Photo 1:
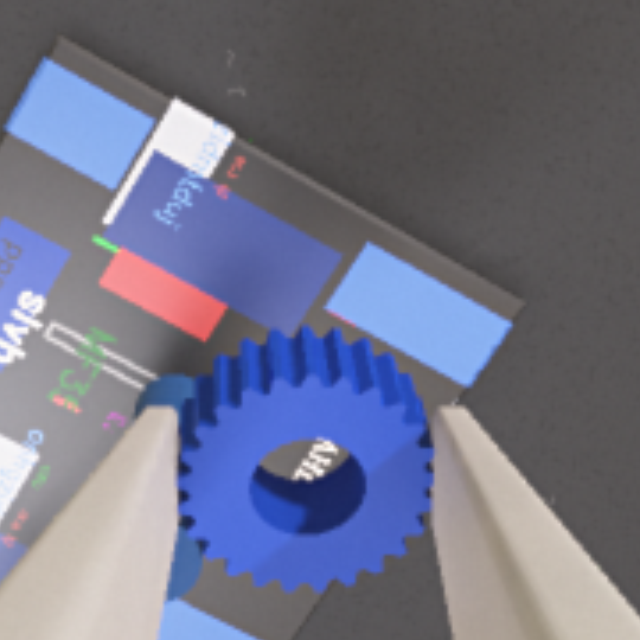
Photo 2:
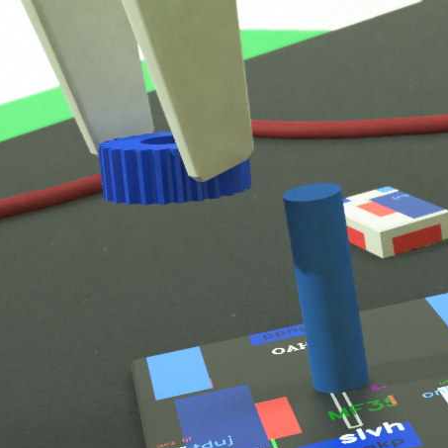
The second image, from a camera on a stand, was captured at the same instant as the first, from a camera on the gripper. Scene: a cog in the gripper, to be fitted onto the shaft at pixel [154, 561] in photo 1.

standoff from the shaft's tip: 4.0 mm
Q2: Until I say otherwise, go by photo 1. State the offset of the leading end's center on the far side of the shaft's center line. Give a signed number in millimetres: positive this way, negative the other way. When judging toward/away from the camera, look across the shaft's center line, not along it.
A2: -21.5
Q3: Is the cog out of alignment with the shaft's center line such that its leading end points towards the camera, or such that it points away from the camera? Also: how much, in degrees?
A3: towards, 7°
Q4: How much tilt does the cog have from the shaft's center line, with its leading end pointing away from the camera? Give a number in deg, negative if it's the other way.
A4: -7
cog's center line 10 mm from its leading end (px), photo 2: (173, 144)
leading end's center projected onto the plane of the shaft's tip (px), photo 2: (181, 209)
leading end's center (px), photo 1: (301, 433)
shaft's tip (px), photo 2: (311, 192)
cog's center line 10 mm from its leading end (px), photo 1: (307, 482)
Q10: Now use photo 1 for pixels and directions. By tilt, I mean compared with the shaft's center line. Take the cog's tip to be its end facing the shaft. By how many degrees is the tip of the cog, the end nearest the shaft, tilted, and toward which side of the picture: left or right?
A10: 2° to the left
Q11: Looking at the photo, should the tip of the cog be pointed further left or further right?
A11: It should be pointed further right.
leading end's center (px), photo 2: (178, 191)
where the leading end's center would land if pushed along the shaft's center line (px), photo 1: (300, 418)
